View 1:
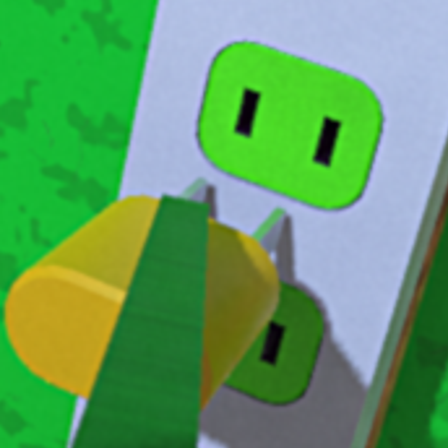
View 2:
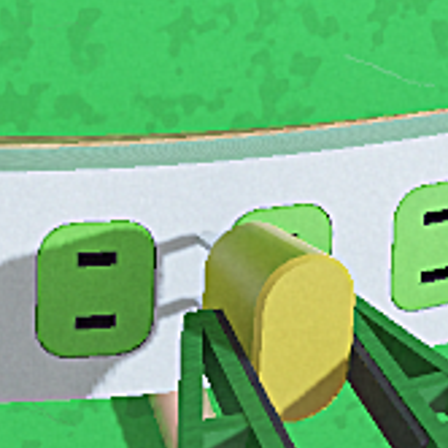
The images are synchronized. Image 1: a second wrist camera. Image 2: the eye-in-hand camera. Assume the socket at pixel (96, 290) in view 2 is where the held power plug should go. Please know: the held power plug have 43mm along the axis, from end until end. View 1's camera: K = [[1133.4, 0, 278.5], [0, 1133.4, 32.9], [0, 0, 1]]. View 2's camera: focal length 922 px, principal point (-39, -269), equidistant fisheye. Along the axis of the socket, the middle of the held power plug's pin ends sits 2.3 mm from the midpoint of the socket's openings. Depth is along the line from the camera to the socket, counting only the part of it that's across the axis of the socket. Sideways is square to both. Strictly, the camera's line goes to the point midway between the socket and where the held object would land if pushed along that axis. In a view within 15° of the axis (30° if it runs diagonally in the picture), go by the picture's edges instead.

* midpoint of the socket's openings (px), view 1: (235, 328)
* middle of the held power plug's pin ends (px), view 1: (238, 210)
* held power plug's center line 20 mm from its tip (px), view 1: (184, 266)
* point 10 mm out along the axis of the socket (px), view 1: (211, 360)
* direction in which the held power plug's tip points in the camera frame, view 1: [0.33, -0.23, 0.92]
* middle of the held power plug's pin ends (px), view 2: (210, 268)
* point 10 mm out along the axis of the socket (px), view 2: (106, 307)
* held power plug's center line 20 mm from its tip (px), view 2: (248, 298)
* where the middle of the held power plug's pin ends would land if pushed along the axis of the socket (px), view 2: (207, 265)
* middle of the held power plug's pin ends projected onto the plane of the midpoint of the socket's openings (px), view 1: (244, 205)
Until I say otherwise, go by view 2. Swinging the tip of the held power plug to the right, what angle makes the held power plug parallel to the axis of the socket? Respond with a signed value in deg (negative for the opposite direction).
1
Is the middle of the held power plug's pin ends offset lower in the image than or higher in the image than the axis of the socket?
higher
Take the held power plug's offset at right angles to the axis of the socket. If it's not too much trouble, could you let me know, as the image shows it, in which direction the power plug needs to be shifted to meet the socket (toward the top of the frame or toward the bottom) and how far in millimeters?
Toward the bottom of the frame, 3.2 mm
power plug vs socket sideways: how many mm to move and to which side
20.9 mm, left
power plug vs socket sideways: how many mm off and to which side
20.9 mm, right
